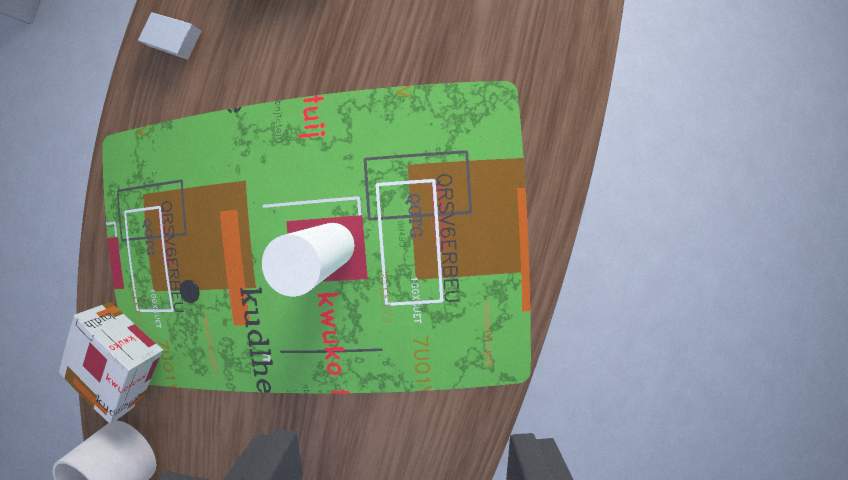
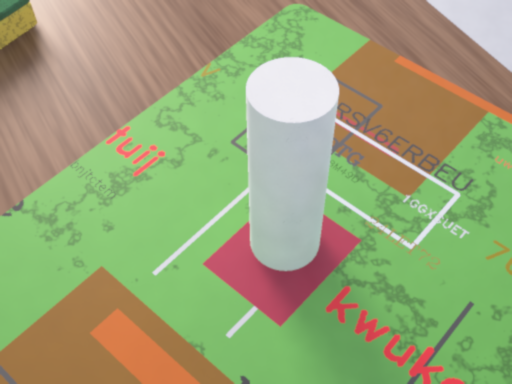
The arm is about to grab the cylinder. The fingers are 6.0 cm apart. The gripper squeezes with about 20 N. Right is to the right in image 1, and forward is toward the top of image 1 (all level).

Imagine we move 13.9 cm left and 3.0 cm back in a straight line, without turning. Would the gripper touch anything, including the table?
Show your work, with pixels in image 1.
Path of the gripper's tip: (402, 460) to (70, 464)
Height above the table: 26.9 cm to 26.9 cm
Nothing is in the way.
Answer: No
